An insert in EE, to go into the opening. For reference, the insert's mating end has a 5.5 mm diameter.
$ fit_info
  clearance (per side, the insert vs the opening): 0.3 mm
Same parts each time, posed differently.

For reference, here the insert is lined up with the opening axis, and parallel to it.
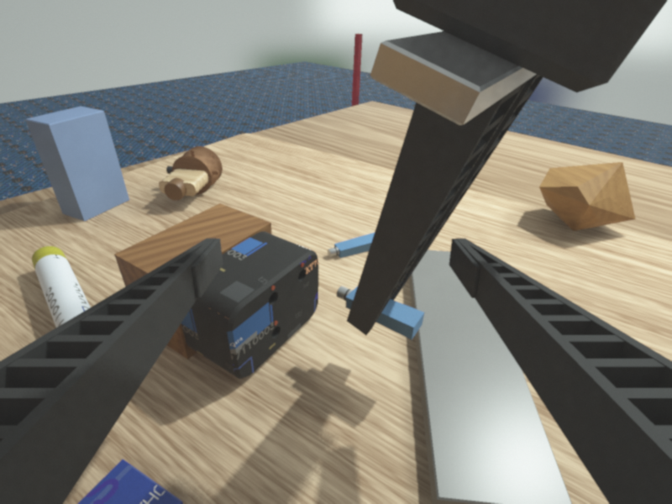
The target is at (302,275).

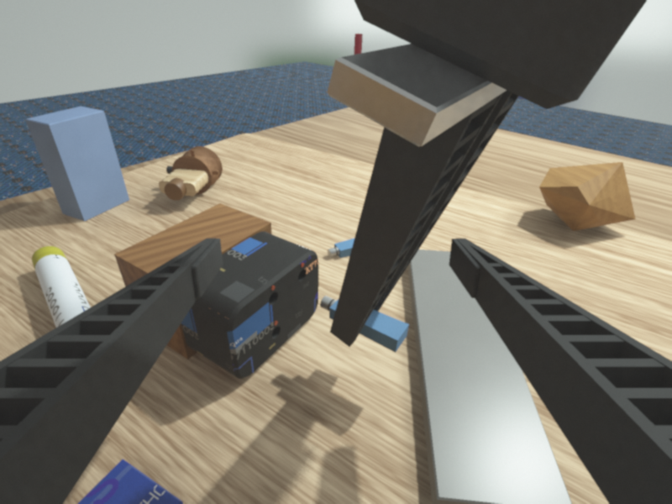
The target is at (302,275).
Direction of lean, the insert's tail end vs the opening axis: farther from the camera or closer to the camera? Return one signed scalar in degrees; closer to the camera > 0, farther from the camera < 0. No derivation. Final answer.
-1
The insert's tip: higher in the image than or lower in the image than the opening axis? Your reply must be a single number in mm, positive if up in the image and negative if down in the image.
-7
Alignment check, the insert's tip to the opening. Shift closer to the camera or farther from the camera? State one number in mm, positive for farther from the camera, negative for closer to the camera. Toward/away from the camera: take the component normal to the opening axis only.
4
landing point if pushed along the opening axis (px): (291,286)
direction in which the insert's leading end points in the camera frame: [-0.84, -0.33, 0.43]
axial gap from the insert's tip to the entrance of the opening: 17 mm

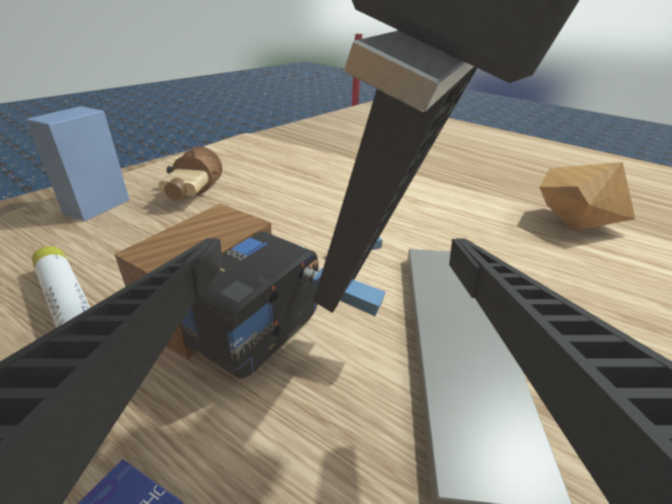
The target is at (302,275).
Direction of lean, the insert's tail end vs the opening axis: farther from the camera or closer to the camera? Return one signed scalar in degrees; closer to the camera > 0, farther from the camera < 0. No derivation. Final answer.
-14
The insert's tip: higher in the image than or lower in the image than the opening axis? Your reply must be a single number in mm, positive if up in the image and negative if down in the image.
1
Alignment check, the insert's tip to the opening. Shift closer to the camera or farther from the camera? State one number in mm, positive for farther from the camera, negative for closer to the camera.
1
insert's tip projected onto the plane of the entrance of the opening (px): (302,271)
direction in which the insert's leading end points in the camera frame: [-0.91, -0.35, 0.21]
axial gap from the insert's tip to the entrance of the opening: 1 mm

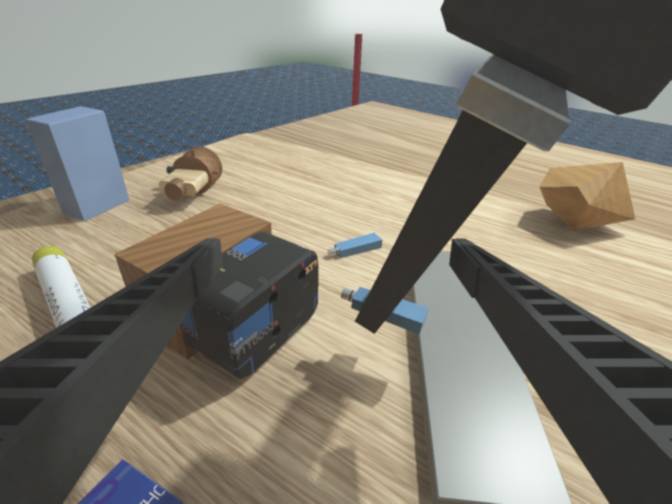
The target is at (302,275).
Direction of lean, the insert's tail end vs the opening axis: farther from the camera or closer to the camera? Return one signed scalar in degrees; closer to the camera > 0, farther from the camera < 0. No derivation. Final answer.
-8
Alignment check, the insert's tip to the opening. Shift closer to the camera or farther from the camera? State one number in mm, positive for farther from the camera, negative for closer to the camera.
-4
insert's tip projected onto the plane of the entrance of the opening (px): (305,276)
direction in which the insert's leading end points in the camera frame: [-0.91, -0.29, 0.31]
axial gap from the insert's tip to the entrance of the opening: 21 mm

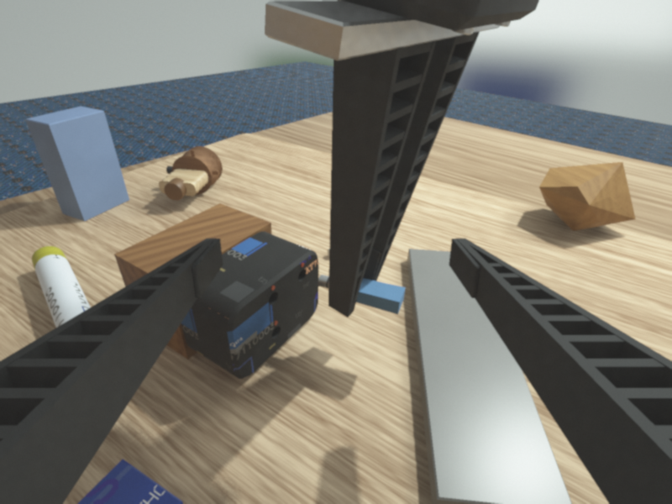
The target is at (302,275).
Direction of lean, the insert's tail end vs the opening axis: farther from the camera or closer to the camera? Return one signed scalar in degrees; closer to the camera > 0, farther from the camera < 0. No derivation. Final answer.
-9
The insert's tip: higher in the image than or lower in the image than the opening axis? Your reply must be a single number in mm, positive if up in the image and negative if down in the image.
1
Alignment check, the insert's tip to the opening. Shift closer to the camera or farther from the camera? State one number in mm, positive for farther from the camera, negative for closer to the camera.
1
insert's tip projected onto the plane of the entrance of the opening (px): (302,272)
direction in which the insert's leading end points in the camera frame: [-0.94, -0.21, 0.28]
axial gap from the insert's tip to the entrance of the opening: 10 mm

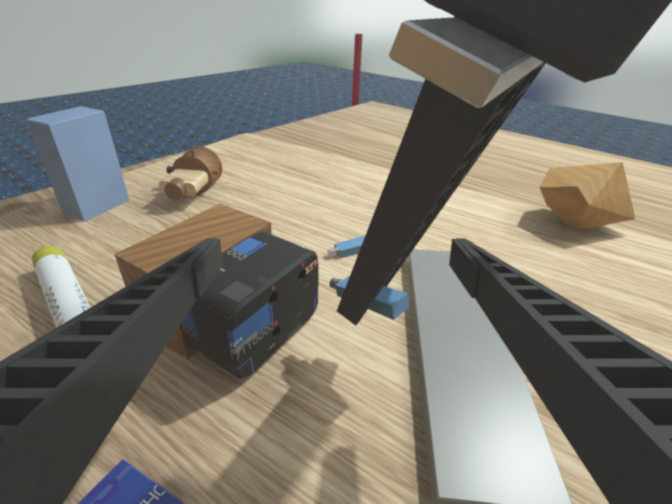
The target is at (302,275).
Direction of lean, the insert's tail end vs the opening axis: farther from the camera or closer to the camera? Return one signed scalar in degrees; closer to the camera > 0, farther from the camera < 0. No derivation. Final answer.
16
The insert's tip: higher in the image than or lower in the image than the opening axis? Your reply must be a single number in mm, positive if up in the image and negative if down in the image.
3
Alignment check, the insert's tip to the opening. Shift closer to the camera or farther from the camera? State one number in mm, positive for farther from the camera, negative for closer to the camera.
-3
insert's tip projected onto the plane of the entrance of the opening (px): (307,271)
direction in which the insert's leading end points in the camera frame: [-0.71, -0.20, 0.67]
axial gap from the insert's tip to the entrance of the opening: 15 mm

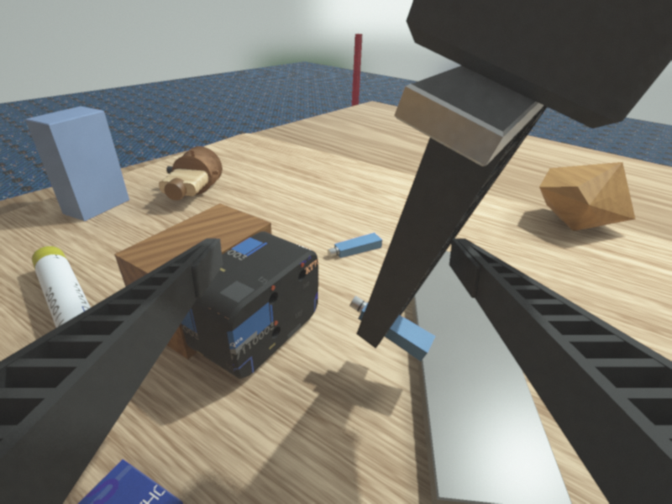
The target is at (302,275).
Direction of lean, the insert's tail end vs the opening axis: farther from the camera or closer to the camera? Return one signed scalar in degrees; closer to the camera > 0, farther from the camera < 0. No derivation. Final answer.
-15
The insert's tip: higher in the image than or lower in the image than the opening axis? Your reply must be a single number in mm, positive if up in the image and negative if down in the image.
-1
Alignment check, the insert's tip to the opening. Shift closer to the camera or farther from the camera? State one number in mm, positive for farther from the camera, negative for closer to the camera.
-1
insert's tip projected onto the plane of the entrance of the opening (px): (302,278)
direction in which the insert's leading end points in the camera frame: [-0.83, -0.51, 0.22]
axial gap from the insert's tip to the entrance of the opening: 27 mm

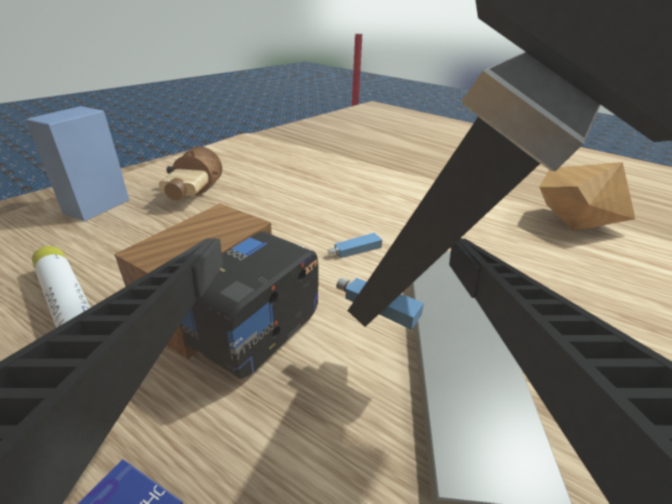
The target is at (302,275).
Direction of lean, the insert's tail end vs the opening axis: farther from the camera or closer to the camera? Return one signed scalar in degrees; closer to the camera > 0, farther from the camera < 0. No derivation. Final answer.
0
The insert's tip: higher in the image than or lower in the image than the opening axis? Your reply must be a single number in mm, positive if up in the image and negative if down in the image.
3
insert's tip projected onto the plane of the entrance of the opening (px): (304,268)
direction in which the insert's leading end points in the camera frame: [-0.84, -0.32, 0.44]
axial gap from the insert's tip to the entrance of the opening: 19 mm
